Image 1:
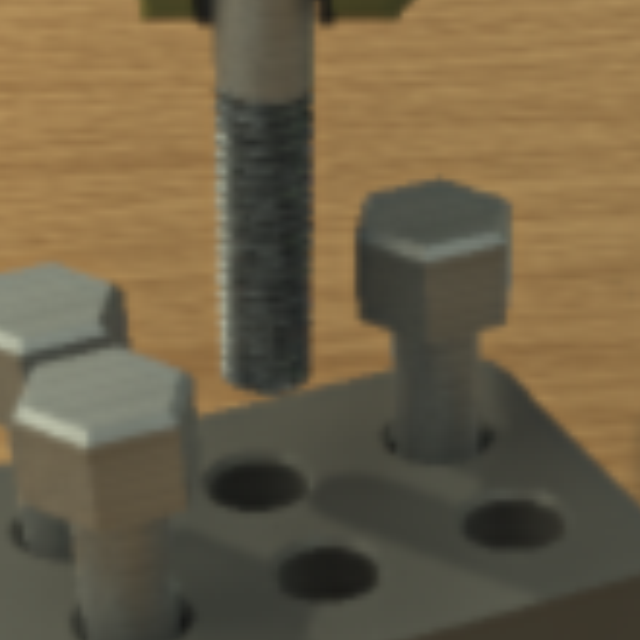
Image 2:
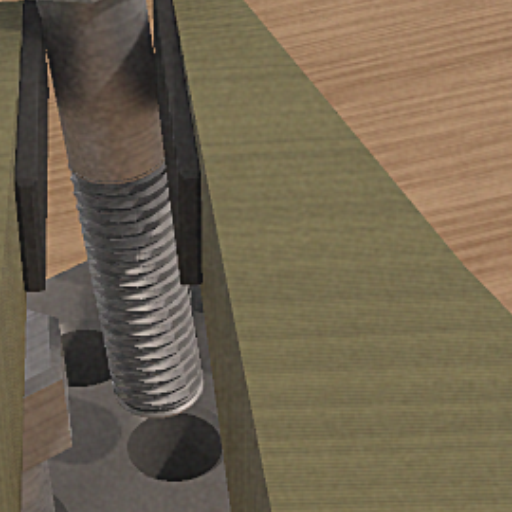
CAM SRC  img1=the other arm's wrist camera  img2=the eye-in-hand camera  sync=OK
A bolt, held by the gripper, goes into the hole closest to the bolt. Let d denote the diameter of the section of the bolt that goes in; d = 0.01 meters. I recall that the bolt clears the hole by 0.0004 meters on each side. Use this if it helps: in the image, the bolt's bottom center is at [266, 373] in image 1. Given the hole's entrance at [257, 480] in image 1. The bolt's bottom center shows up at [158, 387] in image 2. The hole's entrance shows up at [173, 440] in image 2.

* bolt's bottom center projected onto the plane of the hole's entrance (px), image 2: [165, 461]
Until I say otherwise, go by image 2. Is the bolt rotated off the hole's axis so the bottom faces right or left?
right
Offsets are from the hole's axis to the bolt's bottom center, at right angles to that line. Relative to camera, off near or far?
Near
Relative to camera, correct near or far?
Far
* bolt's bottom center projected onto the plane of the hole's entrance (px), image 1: [273, 466]
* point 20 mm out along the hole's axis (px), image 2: [161, 302]
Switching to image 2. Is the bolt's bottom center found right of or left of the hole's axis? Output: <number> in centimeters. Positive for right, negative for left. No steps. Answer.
-0.11
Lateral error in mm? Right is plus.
-1.1 mm
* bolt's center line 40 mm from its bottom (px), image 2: [103, 69]
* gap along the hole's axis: 1.08 cm
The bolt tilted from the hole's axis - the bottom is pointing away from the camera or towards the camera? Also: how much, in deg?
away, 1°
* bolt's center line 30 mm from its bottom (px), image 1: [264, 86]
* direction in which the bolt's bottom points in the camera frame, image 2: [0.19, 0.84, 0.50]
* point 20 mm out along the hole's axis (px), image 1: [243, 305]
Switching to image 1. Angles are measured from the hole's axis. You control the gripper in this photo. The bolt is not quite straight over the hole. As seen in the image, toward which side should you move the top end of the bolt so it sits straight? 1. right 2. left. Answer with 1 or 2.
2
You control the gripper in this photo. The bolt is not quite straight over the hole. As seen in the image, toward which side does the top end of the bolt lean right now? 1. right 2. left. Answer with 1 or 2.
1
